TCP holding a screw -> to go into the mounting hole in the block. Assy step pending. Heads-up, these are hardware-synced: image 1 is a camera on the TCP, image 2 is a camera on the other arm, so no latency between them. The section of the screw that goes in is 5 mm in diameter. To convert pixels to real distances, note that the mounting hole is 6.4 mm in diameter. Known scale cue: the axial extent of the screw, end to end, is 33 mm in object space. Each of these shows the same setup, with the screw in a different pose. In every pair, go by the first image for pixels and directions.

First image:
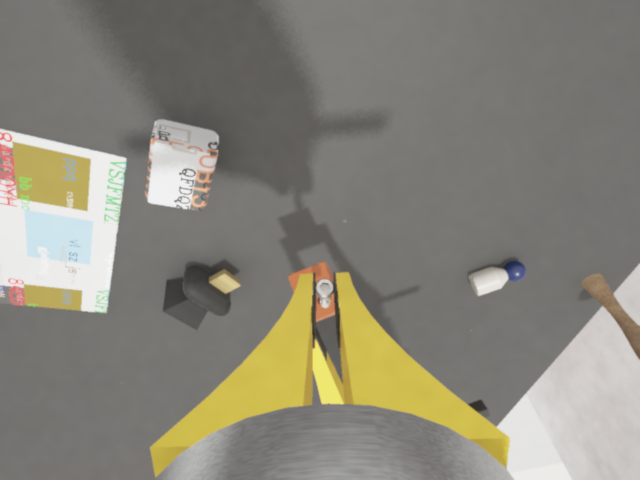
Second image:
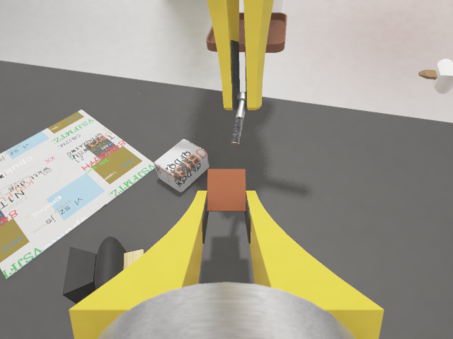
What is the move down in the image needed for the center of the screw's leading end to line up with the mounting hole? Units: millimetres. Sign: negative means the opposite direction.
-2
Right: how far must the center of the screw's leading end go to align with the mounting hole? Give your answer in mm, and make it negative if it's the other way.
-3
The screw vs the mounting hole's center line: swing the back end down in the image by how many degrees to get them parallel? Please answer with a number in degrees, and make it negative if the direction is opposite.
9
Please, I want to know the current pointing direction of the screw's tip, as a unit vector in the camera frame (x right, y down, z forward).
[0.02, 0.33, 0.94]
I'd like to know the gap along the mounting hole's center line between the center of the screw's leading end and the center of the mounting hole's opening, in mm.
16 mm

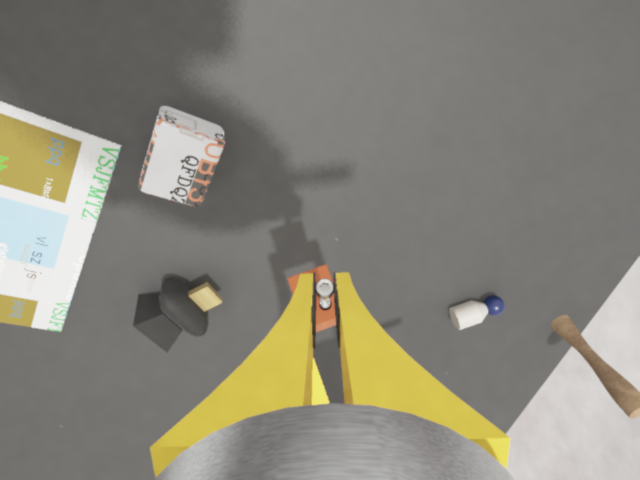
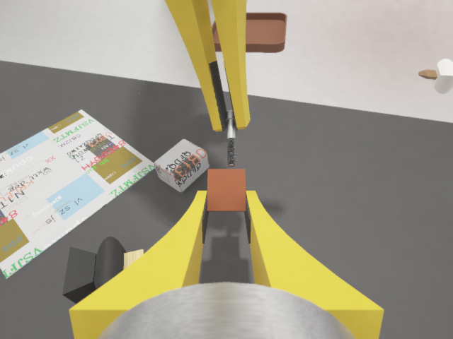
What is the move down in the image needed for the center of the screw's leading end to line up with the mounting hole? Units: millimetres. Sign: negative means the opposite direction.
0
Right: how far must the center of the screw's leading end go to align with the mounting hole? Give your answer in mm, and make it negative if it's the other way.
0
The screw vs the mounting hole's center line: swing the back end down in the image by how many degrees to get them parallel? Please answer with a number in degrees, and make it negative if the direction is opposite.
0
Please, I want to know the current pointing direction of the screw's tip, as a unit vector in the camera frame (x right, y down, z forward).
[0.02, 0.33, 0.94]
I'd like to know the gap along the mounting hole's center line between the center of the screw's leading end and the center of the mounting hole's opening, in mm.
3 mm

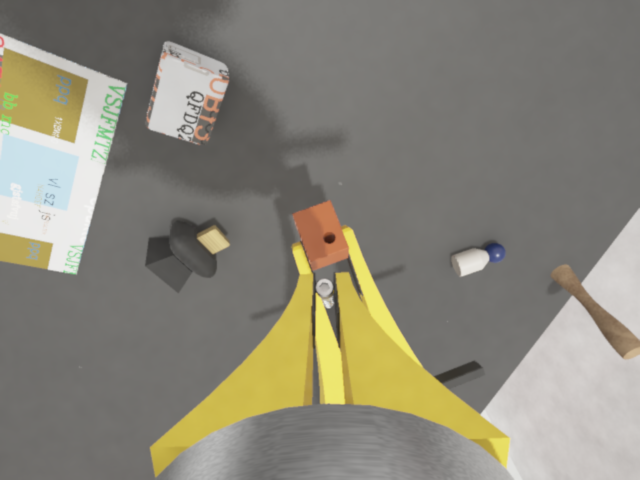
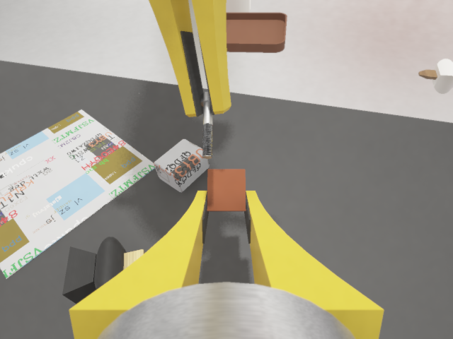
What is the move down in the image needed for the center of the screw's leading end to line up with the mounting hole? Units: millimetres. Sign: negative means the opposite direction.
-33
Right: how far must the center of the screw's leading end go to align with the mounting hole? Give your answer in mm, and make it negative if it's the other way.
1
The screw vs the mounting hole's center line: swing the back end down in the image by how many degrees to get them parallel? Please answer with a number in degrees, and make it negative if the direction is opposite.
5
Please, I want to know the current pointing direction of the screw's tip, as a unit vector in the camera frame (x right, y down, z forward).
[0.07, 0.34, 0.94]
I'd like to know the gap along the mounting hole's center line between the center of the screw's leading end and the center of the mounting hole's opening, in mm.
2 mm
